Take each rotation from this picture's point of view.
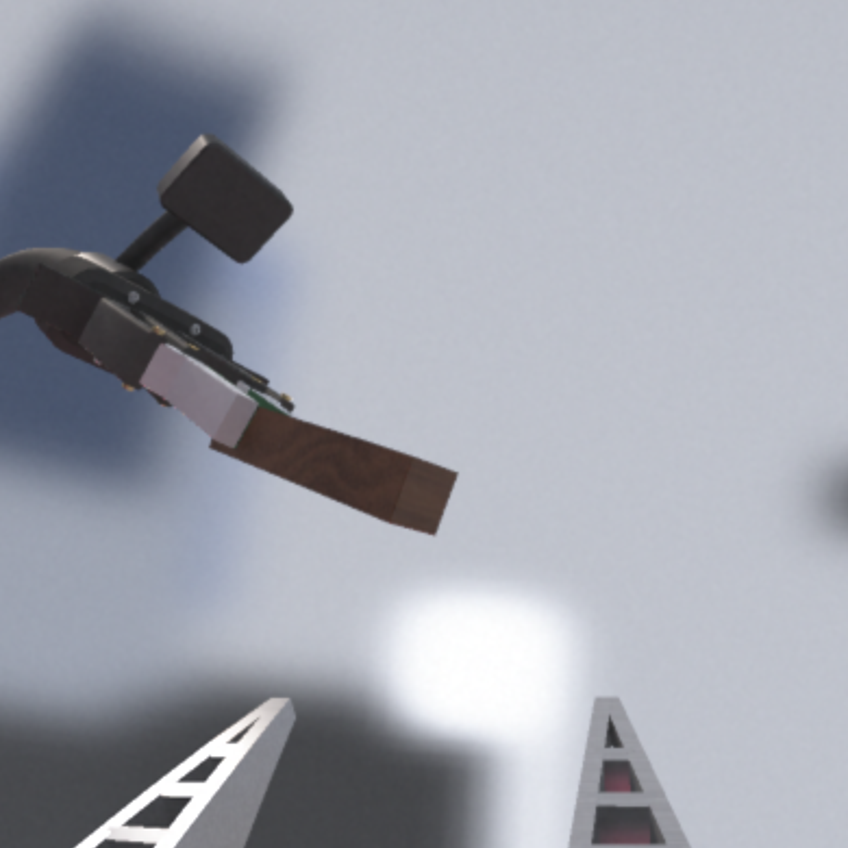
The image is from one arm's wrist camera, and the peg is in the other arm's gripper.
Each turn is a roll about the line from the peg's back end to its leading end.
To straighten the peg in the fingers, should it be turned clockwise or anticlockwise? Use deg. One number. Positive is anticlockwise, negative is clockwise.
-6.5
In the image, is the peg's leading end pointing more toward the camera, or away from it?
toward
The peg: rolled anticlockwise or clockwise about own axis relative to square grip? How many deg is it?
6.5 degrees anticlockwise
